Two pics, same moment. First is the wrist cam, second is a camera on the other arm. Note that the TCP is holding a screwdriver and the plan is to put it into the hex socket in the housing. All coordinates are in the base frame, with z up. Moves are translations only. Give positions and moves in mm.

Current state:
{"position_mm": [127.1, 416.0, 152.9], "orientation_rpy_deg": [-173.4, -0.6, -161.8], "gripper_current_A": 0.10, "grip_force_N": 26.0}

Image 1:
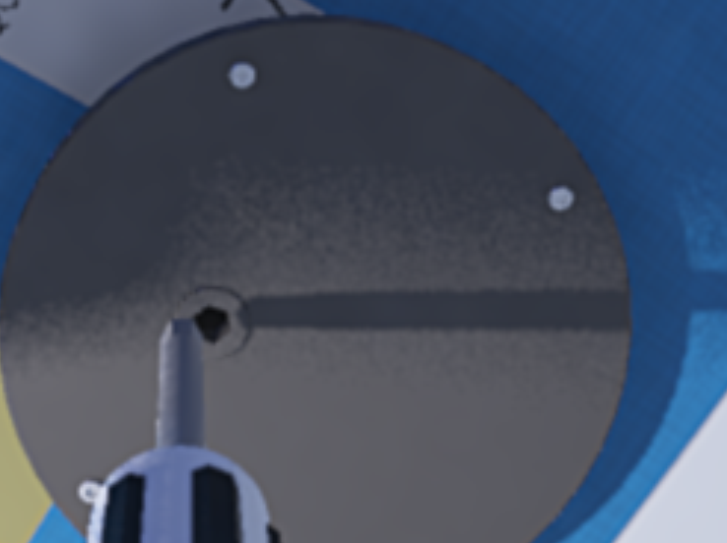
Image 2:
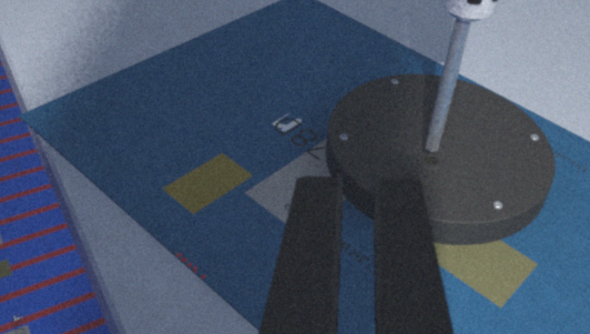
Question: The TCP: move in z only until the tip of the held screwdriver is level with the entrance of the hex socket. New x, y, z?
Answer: [127.1, 416.0, 141.1]
